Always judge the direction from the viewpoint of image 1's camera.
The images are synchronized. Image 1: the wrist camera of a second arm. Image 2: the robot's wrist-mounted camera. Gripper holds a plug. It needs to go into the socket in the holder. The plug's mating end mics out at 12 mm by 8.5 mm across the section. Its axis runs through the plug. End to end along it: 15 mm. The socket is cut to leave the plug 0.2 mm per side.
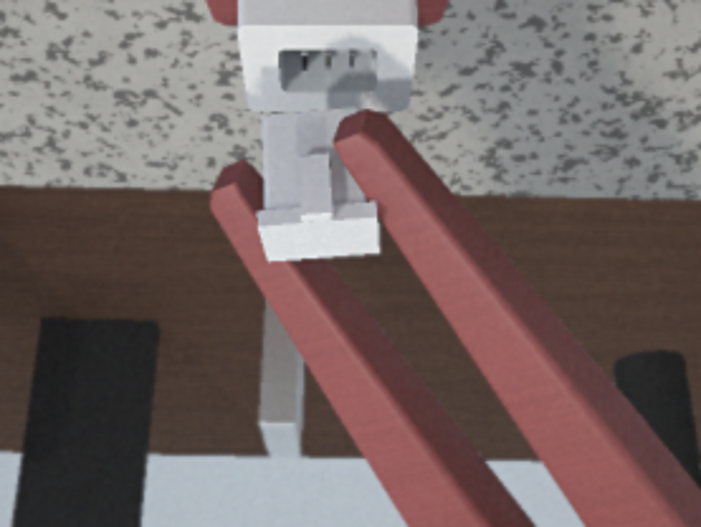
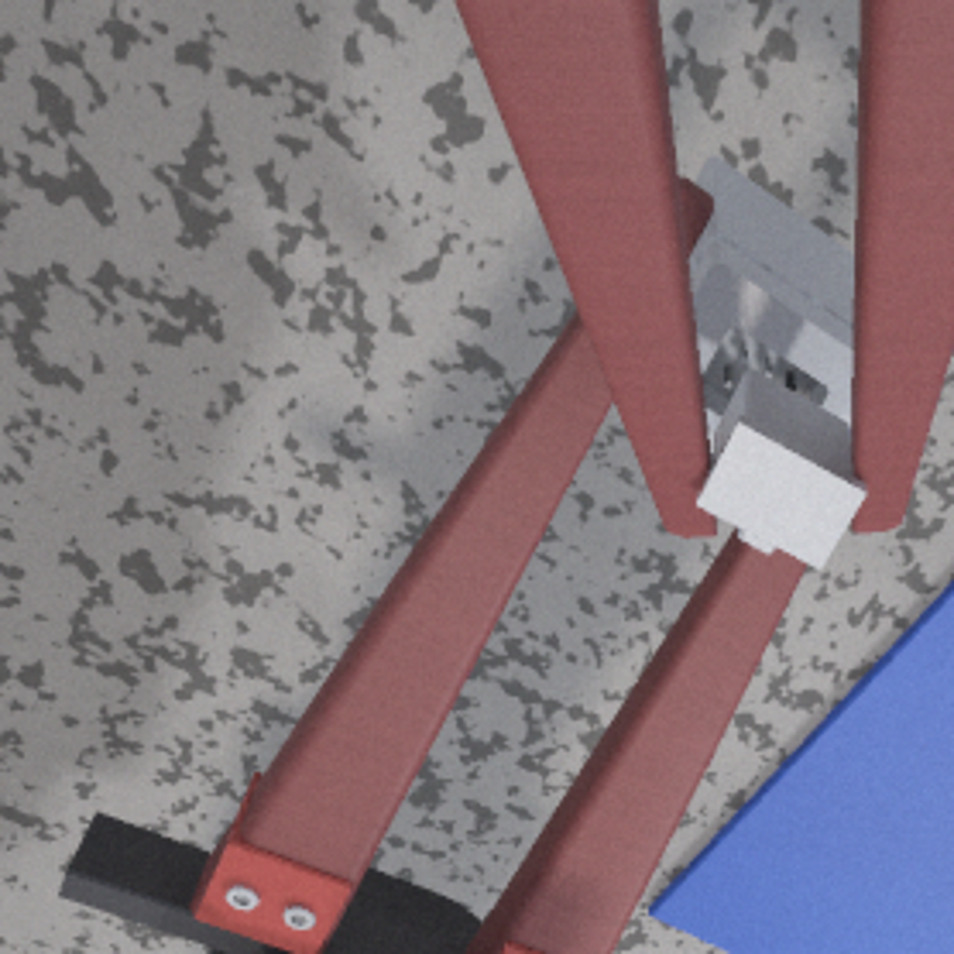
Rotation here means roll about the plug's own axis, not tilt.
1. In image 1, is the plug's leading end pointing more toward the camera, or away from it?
away
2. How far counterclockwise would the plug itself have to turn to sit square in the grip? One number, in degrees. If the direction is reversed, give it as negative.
30.6
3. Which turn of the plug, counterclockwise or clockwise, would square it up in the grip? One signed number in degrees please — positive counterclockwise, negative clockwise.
30.6
